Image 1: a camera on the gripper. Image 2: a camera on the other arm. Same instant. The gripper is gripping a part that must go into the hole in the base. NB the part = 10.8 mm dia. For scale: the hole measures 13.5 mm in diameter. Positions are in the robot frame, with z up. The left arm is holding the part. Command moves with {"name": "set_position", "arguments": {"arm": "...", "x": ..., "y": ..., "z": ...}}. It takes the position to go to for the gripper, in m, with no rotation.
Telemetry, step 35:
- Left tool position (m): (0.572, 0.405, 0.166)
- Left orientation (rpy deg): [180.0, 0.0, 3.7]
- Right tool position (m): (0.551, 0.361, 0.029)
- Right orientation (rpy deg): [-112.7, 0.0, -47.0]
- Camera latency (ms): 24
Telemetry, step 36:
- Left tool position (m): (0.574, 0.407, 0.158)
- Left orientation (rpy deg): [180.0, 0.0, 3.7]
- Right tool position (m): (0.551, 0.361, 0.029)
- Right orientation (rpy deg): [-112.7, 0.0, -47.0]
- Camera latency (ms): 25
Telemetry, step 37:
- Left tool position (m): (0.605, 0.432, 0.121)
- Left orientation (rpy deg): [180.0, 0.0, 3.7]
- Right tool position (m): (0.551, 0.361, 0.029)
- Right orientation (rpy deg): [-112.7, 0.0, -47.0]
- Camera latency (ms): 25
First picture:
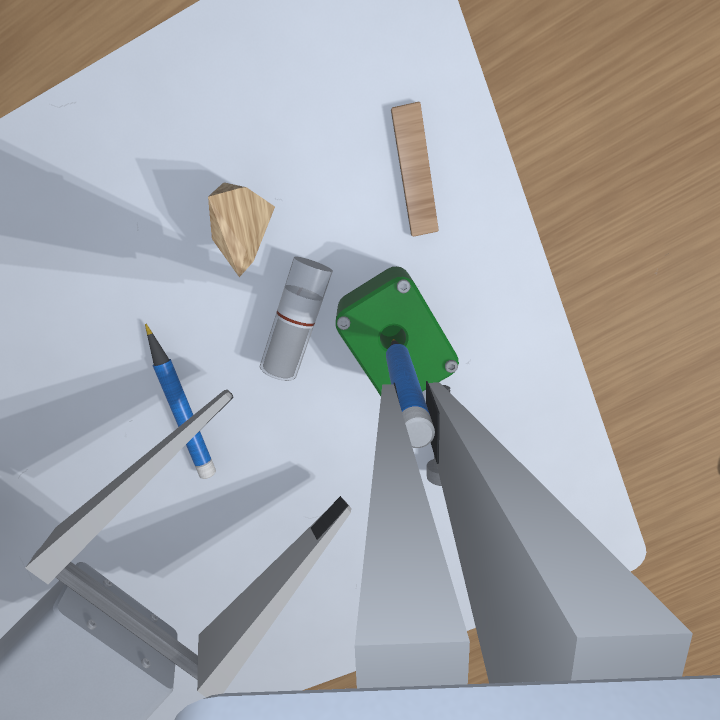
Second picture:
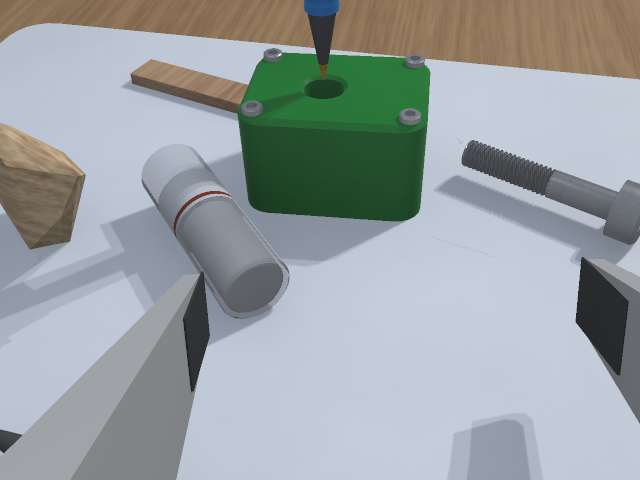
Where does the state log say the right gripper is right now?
(0.551, 0.361, 0.029)
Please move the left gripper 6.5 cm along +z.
{"name": "set_position", "arguments": {"arm": "left", "x": 0.605, "y": 0.432, "z": 0.186}}
